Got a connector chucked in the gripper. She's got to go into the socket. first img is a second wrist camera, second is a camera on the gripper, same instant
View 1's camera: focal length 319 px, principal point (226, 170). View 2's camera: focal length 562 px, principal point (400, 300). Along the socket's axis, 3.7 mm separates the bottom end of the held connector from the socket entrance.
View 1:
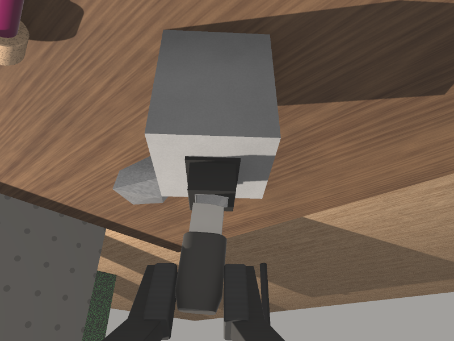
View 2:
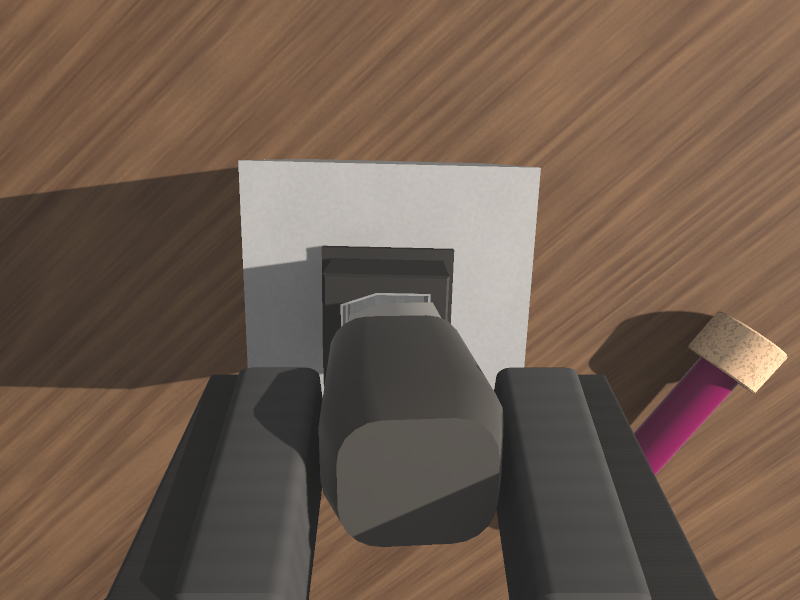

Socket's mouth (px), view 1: (211, 201)
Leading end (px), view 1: (208, 209)
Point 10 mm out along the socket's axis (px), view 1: (210, 222)
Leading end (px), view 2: (390, 340)
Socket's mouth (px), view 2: (384, 333)
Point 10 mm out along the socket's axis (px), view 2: (383, 354)
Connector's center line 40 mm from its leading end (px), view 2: (416, 473)
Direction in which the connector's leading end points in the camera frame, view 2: [-0.07, -0.23, 0.97]
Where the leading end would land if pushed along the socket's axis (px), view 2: (391, 333)
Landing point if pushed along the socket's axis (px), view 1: (209, 201)

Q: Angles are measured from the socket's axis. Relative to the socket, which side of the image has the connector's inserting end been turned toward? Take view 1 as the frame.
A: Right

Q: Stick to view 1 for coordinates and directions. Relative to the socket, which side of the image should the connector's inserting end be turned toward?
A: Left

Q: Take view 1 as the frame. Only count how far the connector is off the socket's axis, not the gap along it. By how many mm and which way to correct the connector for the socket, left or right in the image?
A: 1.1 mm right

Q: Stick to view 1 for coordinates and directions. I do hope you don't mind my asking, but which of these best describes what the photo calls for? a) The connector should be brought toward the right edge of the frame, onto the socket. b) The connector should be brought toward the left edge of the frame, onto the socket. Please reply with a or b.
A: a

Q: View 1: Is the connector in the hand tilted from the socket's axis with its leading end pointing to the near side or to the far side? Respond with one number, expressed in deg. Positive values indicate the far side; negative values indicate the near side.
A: -1

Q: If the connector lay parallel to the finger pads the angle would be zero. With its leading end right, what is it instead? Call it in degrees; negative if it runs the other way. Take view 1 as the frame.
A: 4

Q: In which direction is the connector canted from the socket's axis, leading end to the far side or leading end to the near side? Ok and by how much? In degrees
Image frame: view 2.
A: Far side, 1°
